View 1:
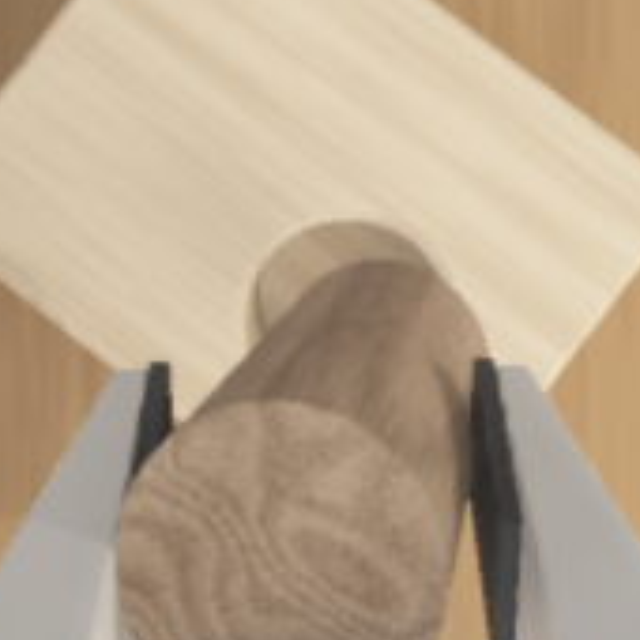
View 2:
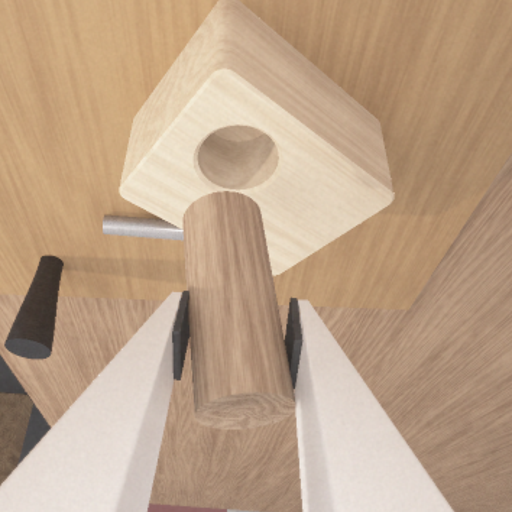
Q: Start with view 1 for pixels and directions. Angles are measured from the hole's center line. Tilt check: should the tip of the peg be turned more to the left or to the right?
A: left
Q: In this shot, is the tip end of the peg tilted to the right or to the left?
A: It's tilted to the right.
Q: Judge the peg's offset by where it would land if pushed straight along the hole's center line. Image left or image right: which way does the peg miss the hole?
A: Image right
